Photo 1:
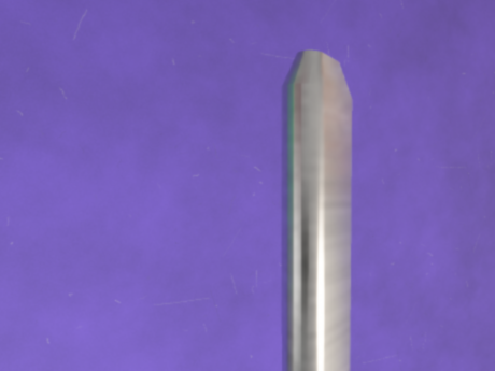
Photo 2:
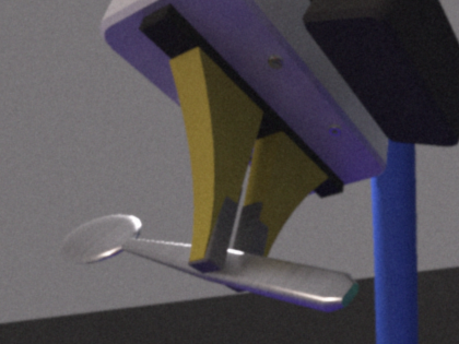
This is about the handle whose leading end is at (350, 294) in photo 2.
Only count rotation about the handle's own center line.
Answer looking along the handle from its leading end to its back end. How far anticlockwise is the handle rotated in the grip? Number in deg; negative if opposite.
-22
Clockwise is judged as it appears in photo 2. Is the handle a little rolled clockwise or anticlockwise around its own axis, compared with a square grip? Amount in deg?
22 deg clockwise
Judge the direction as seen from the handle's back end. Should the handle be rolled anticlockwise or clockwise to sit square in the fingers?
Clockwise
